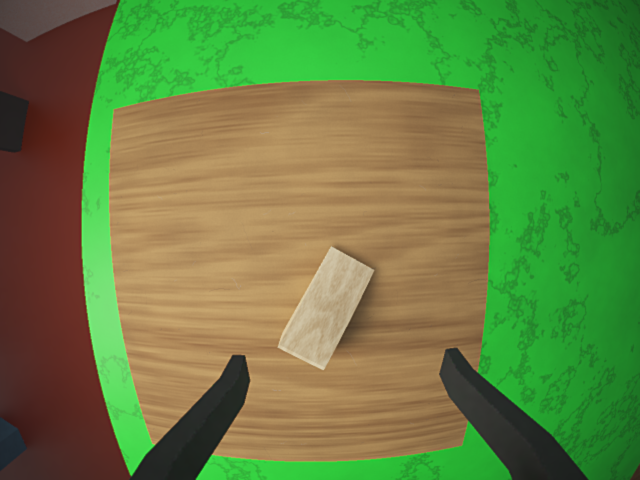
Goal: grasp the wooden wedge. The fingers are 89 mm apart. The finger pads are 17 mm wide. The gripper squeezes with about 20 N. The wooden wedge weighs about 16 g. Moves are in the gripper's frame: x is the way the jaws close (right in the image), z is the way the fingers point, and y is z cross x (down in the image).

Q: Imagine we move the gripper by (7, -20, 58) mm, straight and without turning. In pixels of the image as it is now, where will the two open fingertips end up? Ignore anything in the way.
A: (275, 273) and (426, 270)

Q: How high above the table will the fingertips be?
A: 13 mm

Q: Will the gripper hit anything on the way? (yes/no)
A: no
